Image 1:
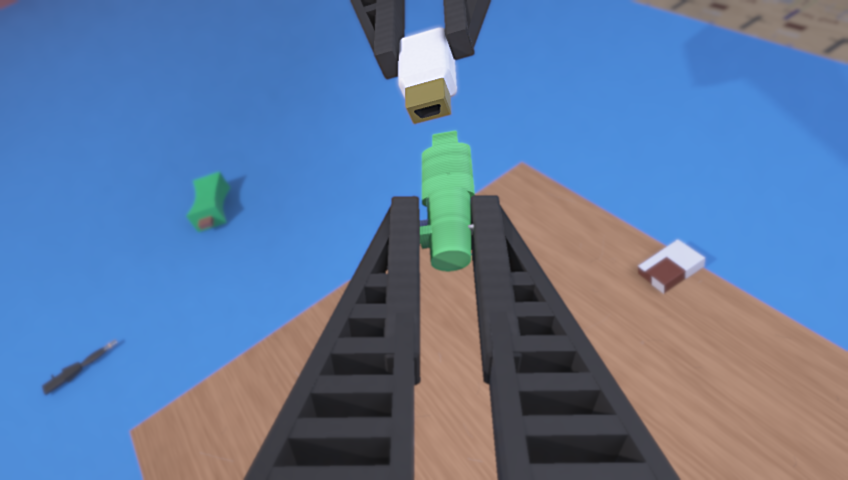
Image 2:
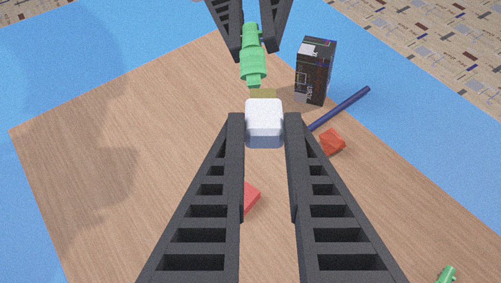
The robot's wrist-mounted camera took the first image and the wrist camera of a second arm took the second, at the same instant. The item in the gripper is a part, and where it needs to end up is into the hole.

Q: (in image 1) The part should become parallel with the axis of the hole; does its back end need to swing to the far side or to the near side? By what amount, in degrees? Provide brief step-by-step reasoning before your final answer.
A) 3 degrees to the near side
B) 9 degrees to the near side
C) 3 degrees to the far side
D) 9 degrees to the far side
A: If it were straight, the part would be seen about 44° from end-on
It's seen about 35° from end-on
Its back end leans 44 - 35 = 9° to the near side, so its tip points to the far side
Final answer: D
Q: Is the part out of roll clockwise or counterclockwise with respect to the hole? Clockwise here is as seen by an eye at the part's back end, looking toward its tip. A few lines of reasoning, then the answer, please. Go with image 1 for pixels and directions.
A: Across its tip, its midline runs from [433, 138] to [457, 134]
Matched to the hole, that would run from [433, 139] to [457, 132]
So it's rolled about 7° clockwise
Final answer: Clockwise
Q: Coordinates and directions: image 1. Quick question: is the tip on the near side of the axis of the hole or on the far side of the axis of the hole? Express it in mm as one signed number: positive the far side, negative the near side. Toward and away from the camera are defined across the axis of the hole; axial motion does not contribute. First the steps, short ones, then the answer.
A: Image 1: tip at [445, 136], hole at [428, 111]
Image 2: tip at [254, 86], hole at [262, 94]
Let g be the gap along the axis, d the offset away from image 1's camera, and s the offset to the right in image 1
s ≈ 3.4 mm
In image 1 it looks 5.1 mm out along the axis: 0.66 g + 0.75 d - 0.01 s = 5.1
In image 2 it looks 2.8 mm out along the axis: 0.61 g - 0.78 d - 0.17 s = 2.8
Solving: g = 6.7 mm, d = 0.9 mm
Final answer: 0.9
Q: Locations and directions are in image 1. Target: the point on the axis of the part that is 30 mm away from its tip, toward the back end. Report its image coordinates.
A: [449, 235]
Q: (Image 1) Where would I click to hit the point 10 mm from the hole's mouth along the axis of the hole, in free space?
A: [429, 144]
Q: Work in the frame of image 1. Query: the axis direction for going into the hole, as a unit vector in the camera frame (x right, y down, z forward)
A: [-0.01, -0.81, 0.59]
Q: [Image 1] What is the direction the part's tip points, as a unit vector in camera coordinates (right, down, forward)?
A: [0.00, -0.70, 0.71]
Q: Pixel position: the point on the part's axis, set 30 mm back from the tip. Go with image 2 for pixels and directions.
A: [251, 35]
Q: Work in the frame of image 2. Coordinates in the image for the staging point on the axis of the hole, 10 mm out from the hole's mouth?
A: [262, 77]
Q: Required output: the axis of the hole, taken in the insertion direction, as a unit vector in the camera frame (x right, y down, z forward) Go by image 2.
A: [0.00, 0.71, -0.71]
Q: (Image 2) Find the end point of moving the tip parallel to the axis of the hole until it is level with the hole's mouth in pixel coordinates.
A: [254, 98]
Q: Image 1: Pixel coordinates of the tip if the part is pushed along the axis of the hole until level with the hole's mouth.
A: [444, 114]
